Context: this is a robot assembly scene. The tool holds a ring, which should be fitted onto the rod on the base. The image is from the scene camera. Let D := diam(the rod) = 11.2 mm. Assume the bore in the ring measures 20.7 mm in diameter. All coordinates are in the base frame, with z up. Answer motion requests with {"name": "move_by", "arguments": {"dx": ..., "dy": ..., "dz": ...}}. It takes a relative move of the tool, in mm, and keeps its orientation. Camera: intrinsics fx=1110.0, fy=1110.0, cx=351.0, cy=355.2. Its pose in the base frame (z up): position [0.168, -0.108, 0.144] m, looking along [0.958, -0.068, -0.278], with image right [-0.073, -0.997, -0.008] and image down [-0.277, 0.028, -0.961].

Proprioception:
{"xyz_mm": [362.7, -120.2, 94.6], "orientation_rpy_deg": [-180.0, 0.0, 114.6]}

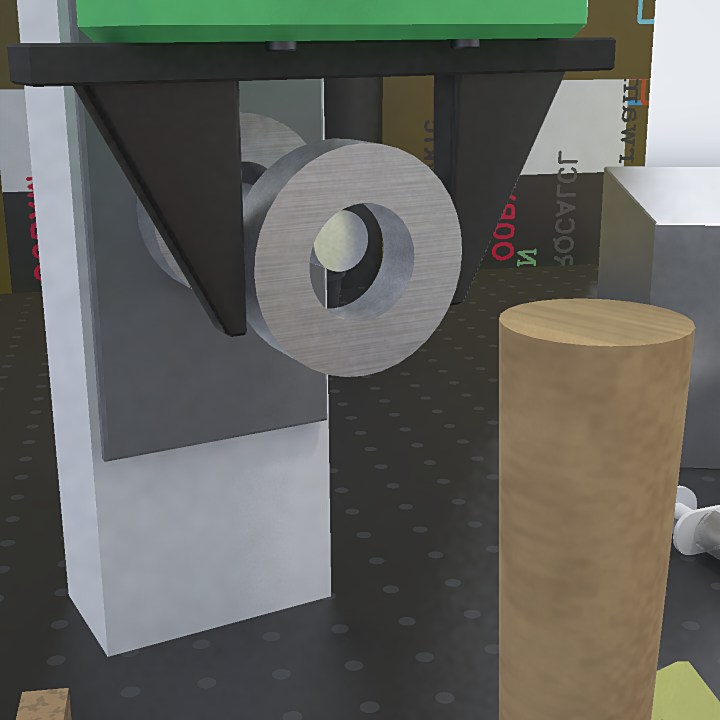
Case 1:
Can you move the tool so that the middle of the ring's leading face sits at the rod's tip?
{"name": "move_by", "arguments": {"dx": 1.7, "dy": -1.5, "dz": 1.8}}
